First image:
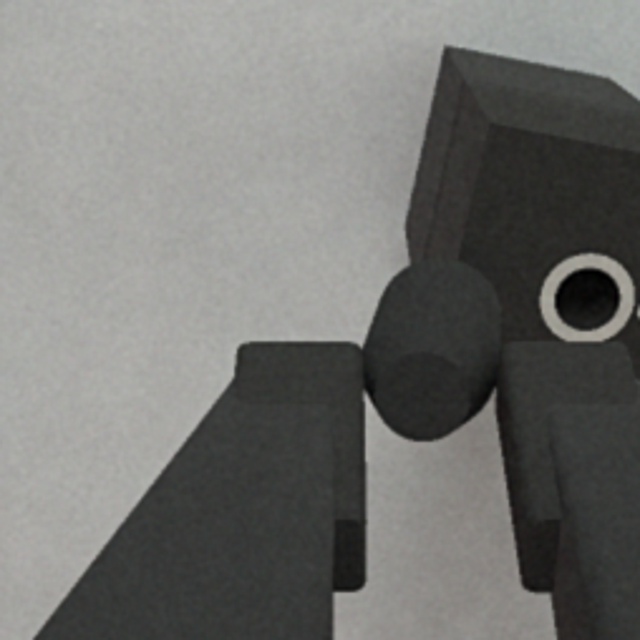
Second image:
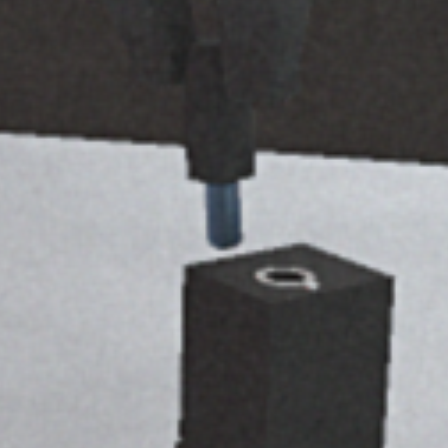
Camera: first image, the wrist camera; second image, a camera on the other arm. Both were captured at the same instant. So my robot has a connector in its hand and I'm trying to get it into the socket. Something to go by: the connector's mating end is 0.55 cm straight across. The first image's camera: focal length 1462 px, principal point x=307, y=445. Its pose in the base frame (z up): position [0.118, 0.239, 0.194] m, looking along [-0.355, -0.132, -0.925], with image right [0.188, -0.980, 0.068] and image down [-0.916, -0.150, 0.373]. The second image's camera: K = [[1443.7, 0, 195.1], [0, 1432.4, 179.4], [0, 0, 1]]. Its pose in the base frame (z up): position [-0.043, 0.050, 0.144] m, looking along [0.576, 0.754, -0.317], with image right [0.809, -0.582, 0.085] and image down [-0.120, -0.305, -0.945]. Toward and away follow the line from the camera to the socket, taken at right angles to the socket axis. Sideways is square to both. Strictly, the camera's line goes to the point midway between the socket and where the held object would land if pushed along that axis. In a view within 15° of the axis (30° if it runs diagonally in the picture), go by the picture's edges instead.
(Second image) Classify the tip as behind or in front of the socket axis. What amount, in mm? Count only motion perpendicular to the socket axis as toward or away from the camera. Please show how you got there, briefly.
The second image: tip at x=225, y=247, socket at x=285, y=276
The first image: tip at x=446, y=285, socket at x=587, y=299
Let g be the gap along the axis, d the offset away from the second image's camera, and s the offset to the right in the second image
s ≈ -9.1 mm
In the second image it looks 4.1 mm out along the axis: 0.95 g + 0.3 d + 0.01 s = 4.1
In the first image it looks -7.4 mm out along the axis: 0.3 g - 0.94 d - 0.14 s = -7.4
Solving: g = 1.4 mm, d = 9.7 mm
Answer: 9.7 mm behind
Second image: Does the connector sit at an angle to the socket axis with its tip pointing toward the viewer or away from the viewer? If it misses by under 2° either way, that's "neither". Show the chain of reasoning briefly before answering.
If it were straight, the connector would be seen about 73° from end-on
It's seen about 78° from end-on
Its tail end leans 78 - 73 = 5° away from the viewer, so its tip points toward the viewer
Answer: Toward
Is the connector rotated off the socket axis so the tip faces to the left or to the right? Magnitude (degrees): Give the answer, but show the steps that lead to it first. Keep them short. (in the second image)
Tip at x=225, y=247
30 mm back along its center line: x=214, y=52
If it were straight, that would be at x=231, y=54
The difference has a component of 17.6 px to the left
At about 6.73 px/mm, that's 17.6 / 6.73 = 2.6 mm
Its tail end leans asin(2.6 / 30) = 5° that way, so its tip points to the right
Answer: 5° right
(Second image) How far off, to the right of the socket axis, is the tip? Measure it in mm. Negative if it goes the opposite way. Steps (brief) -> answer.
Tip at x=225, y=247, socket at x=285, y=276
Gap along the axis ≈ 1.3 mm
Pushed straight in, it lands at x=225, y=255
Its miss has a component of 60.9 px to the left
Scale that way ≈ 6.69 px/mm
Offset = 60.9 / 6.69 = 9.1 mm
Answer: -9.1
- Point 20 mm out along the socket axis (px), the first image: x=624, y=364
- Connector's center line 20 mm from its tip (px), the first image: x=432, y=349
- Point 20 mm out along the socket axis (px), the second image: x=291, y=144
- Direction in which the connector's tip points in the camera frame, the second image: [0.06, 0.98, 0.17]
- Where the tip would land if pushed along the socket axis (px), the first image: x=445, y=282
